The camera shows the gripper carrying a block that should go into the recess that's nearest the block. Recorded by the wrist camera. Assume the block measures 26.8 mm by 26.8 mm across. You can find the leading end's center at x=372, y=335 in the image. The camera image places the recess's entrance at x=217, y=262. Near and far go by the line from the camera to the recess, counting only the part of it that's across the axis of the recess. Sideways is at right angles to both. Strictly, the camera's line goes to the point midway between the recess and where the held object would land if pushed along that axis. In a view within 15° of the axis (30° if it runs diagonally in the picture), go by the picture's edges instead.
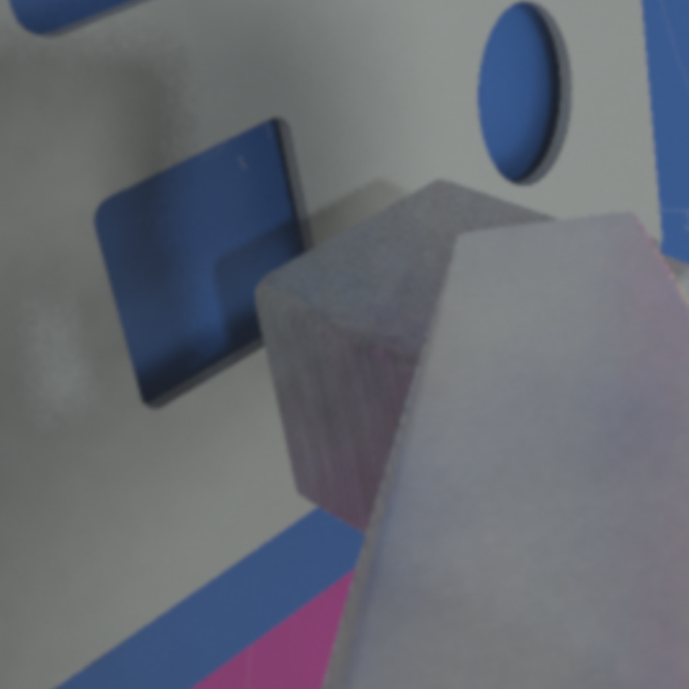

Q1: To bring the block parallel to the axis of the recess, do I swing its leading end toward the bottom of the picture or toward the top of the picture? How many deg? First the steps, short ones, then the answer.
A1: Leading end at x=372, y=335
10 mm back along its center line: x=437, y=365
If it were straight, that would be at x=437, y=365
The difference has a component of 0.5 px toward the bottom of the picture
At about 10.0 px/mm, that's 0.5 / 10.0 = 0.0 mm
Its rear end leans asin(0.0 / 10) = 0° that way
Answer: 0 deg

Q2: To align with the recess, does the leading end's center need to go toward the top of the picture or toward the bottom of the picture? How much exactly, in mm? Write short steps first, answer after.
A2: Leading end at x=372, y=335, recess at x=217, y=262
Gap along the axis ≈ 27.3 mm
Pushed straight in, it lands at x=218, y=265
Its miss has a component of 2.6 px toward the bottom of the picture
Scale that way ≈ 8.62 px/mm
Offset = 2.6 / 8.62 = 0.3 mm
Answer: Up, 0.3 mm

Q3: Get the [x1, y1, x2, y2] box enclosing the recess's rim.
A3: [88, 110, 327, 417]

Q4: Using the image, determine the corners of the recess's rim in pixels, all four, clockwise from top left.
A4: x=88, y=206, x=287, y=110, x=327, y=309, x=146, y=417

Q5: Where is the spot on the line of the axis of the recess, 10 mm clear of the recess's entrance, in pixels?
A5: x=270, y=285

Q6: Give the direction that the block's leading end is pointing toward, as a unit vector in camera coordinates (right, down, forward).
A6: [-0.71, -0.24, 0.66]

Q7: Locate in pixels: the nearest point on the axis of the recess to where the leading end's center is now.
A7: x=371, y=331
